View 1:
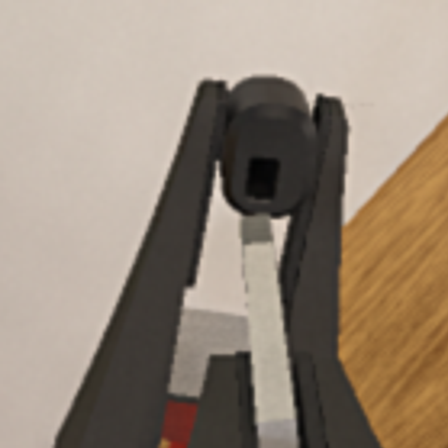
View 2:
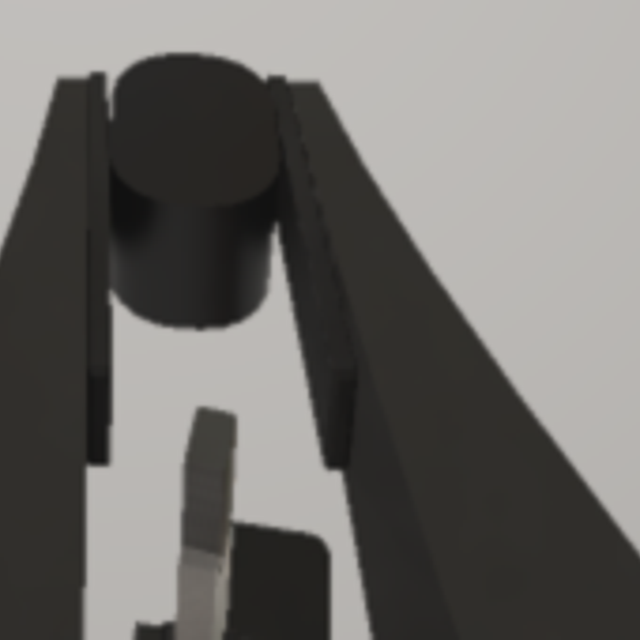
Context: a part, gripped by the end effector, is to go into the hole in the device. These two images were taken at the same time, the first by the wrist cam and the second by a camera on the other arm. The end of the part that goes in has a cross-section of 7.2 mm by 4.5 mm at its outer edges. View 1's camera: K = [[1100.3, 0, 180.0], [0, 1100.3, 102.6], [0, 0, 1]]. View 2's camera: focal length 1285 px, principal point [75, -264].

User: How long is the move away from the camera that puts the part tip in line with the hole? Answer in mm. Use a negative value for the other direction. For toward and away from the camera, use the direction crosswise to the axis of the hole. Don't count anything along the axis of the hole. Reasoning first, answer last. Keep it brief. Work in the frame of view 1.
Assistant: View 1: tip at [257, 236], hole at [262, 179]
View 2: tip at [211, 436], hole at [197, 275]
Let g be the gap along the axis, d the offset away from view 1's camera, and s the offset to the right in view 1
s ≈ -2.0 mm
In view 1 it looks 7.9 mm out along the axis: 0.41 g + 0.91 d + 0.01 s = 7.9
In view 2 it looks 15.0 mm out along the axis: 0.7 g + 0.7 d - 0.14 s = 15.0
Solving: g = 22.4 mm, d = -1.4 mm
So: 1.4
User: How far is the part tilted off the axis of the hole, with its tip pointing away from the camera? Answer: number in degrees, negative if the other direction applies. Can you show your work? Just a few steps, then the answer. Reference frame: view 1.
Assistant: If it were straight, the part would be seen about 27° from end-on
It's seen about 29° from end-on
Its tail end leans 29 - 27 = 2° away from the camera, so its tip points toward the camera
So: -2
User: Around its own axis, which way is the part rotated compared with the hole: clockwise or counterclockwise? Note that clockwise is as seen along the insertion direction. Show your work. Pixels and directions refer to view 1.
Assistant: Across its tip, its midline runs from [241, 237] to [272, 234]
Matched to the hole, that would run from [241, 234] to [272, 237]
So it's rolled about 13° counterclockwise
So: counterclockwise
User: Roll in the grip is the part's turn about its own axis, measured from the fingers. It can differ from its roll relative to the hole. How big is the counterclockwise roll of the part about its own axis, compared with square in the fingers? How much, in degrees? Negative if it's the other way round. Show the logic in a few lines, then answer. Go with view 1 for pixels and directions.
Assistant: Across its tip, its midline runs from [241, 237] to [272, 234]
Square in the fingers, that would run from [241, 236] to [272, 236]
So it's rolled about 7° counterclockwise
So: 7
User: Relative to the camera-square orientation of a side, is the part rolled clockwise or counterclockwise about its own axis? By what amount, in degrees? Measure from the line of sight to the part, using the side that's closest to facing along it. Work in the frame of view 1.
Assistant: 0°
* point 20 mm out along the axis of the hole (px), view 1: [271, 235]
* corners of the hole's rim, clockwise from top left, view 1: [250, 157], [279, 160], [273, 201], [245, 198]
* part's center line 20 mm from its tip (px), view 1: [265, 313]
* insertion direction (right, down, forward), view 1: [0.00, -0.34, 0.94]
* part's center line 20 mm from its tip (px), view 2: [204, 573]
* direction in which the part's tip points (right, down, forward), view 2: [0.00, -0.93, -0.36]
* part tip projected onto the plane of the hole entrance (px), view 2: [221, 269]
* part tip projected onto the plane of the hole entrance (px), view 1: [248, 173]
